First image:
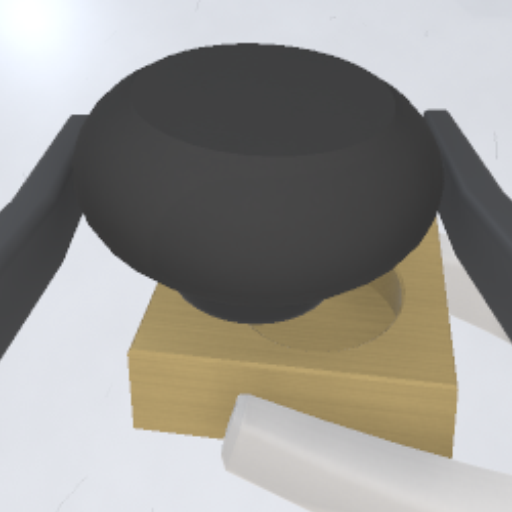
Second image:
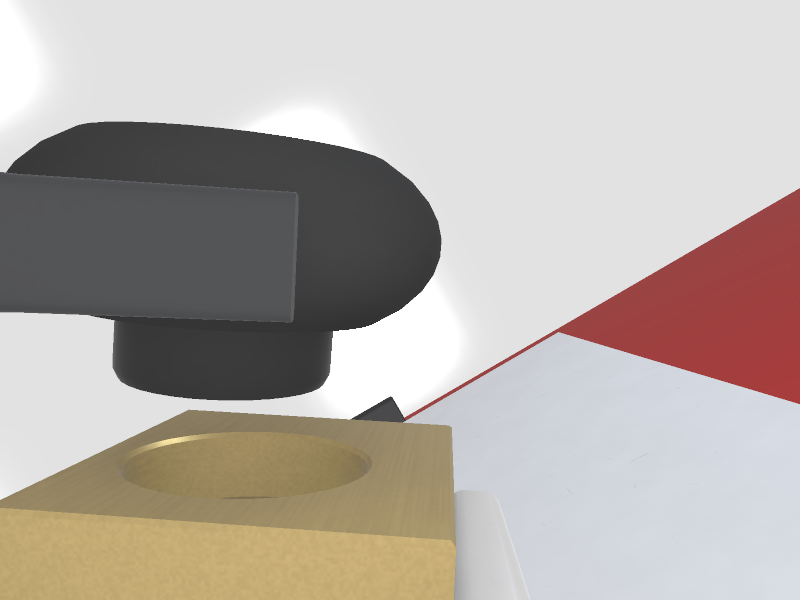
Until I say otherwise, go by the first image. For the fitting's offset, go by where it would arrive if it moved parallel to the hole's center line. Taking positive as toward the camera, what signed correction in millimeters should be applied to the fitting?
-5.6 mm
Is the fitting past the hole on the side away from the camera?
No
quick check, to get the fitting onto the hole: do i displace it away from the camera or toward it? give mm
away from the camera, 5.6 mm
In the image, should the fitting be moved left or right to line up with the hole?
Right
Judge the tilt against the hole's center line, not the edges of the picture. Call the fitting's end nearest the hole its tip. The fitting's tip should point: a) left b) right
b
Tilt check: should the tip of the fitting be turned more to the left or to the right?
right
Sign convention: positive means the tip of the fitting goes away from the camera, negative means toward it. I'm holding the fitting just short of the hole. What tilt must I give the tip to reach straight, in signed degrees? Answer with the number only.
2.0
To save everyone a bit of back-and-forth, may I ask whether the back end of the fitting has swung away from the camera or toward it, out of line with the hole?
Away
